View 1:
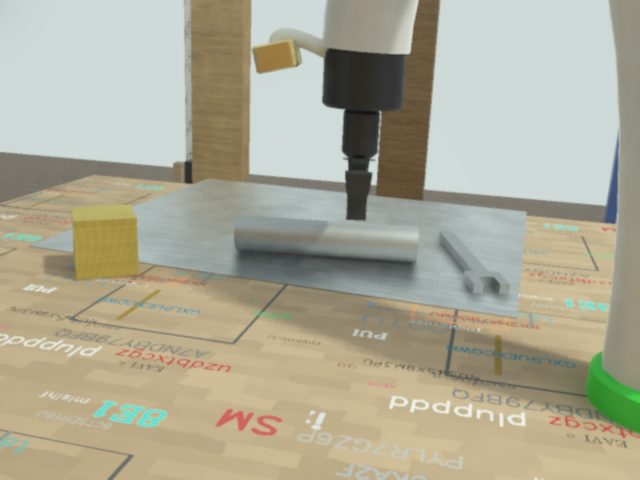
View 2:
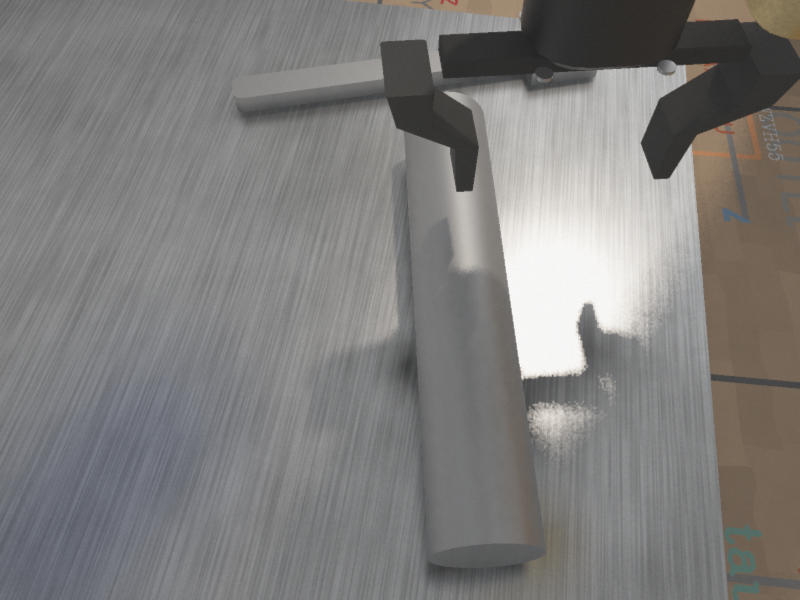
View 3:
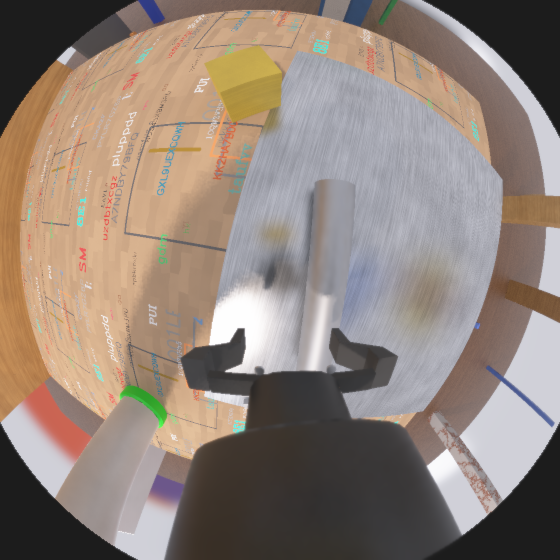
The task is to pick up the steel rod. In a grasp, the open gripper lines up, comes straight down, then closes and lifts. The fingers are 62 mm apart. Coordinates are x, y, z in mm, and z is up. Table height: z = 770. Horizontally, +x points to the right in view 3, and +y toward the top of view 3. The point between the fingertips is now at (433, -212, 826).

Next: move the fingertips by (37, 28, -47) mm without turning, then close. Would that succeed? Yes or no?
Yes
